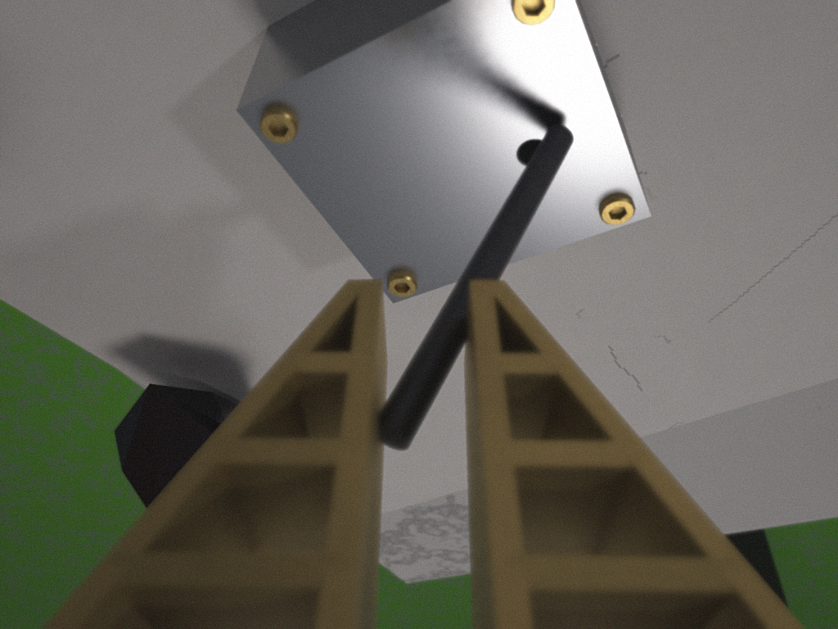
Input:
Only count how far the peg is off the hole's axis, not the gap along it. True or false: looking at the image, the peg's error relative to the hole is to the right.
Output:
True
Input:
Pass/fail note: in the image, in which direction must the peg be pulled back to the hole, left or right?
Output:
Left
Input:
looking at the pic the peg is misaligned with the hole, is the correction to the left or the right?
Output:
to the left
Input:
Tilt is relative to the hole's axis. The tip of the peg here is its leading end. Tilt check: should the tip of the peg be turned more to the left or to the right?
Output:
left
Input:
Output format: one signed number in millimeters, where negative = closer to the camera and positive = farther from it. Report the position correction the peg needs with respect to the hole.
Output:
4.1
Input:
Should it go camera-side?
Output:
No.
